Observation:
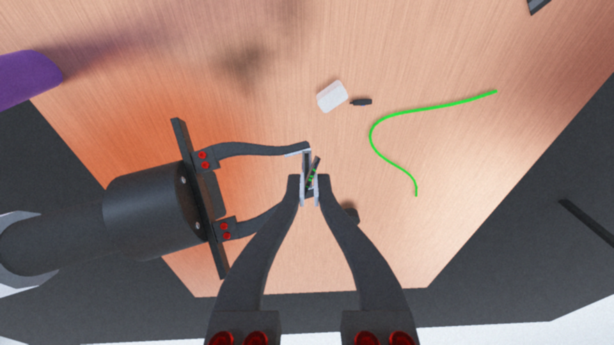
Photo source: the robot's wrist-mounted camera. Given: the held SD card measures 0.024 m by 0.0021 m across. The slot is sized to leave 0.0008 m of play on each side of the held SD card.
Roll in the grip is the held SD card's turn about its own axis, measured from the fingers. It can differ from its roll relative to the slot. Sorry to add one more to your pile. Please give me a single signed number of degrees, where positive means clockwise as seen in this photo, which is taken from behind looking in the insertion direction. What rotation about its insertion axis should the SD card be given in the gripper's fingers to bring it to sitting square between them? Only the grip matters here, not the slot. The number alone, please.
-22.8

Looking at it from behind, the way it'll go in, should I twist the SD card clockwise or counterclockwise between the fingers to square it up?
counterclockwise

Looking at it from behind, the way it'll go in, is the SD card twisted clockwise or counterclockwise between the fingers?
clockwise

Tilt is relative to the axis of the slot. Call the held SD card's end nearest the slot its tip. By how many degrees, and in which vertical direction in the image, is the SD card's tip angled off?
6.9° up

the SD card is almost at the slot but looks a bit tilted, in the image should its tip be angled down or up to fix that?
its tip should be angled down.

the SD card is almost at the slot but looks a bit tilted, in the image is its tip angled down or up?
its tip is angled up.

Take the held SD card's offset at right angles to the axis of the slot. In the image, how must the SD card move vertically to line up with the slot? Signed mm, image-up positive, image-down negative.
+2.6 mm

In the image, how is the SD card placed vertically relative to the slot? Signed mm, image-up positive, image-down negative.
-2.6 mm

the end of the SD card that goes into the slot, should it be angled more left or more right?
left

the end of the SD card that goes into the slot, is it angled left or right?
right

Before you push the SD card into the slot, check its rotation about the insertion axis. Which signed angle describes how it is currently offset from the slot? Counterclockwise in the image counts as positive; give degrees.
-22.8°
